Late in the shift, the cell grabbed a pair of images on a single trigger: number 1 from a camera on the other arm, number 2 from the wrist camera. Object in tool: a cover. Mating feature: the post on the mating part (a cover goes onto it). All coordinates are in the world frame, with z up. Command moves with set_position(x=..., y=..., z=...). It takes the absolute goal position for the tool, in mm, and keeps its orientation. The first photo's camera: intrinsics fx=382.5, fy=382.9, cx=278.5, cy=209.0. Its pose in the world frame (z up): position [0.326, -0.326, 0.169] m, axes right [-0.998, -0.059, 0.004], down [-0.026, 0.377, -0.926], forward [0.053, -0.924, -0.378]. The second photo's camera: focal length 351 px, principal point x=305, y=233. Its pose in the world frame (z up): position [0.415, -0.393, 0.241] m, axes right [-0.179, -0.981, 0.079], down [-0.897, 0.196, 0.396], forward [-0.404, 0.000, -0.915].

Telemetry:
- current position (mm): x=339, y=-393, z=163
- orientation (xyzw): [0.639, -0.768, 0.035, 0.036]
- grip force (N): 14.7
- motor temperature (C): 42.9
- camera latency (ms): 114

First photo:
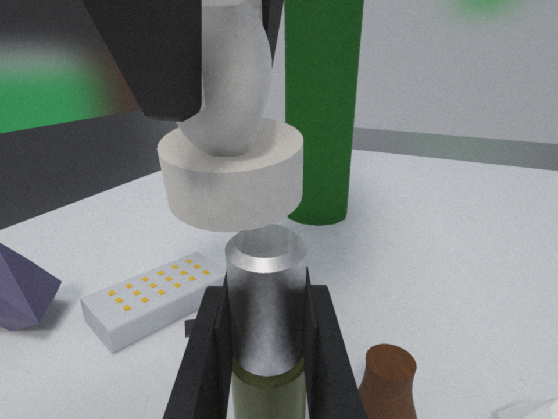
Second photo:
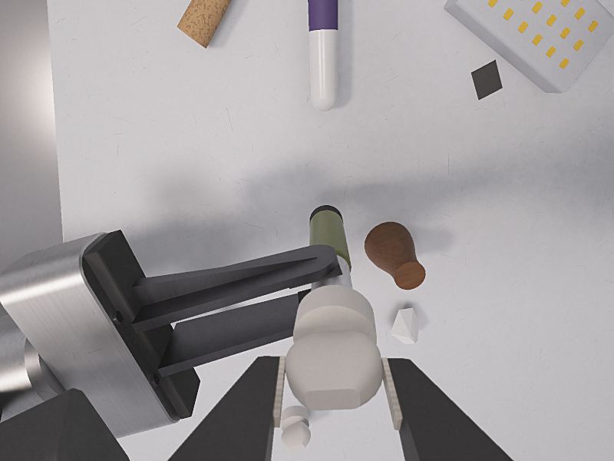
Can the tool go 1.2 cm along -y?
set_position(x=339, y=-405, z=163)

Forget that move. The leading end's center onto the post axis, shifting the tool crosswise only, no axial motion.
set_position(x=333, y=-392, z=163)
